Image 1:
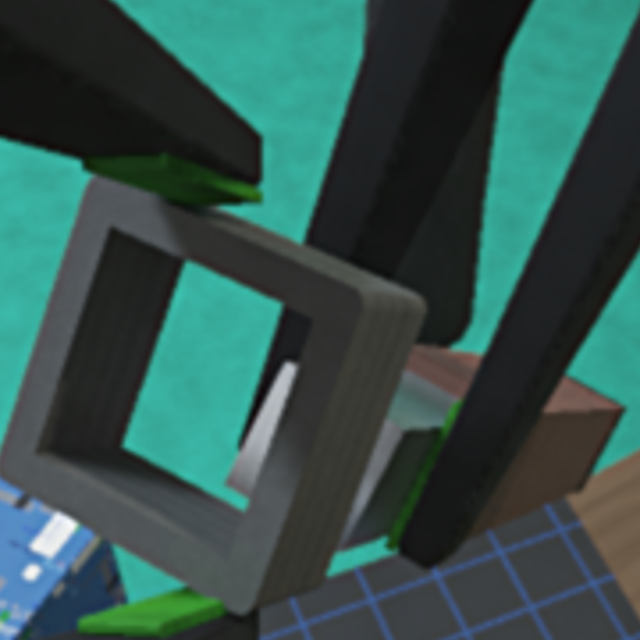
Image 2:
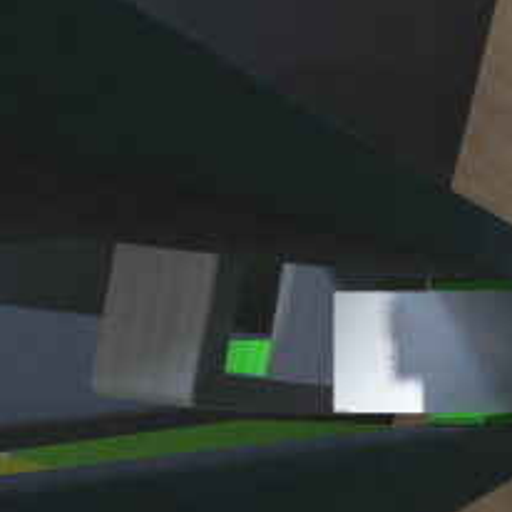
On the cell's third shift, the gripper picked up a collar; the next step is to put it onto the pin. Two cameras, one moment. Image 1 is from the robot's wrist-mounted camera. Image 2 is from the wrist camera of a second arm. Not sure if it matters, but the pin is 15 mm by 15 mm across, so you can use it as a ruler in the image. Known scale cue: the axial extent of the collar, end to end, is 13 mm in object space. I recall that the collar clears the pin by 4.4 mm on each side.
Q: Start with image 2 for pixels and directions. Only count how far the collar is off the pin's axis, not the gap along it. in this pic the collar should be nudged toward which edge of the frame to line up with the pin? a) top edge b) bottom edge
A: b
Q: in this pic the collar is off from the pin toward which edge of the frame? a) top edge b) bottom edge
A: a
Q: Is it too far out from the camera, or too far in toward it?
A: Too far in toward the camera, 3.8 mm.
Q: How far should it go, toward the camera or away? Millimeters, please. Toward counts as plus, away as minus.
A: -3.8 mm
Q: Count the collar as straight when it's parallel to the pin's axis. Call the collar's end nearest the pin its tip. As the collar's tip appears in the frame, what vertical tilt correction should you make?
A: Tip tilted up
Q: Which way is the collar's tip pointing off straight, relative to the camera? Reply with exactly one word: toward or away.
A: toward
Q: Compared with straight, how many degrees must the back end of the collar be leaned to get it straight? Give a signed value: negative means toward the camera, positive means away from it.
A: -6°
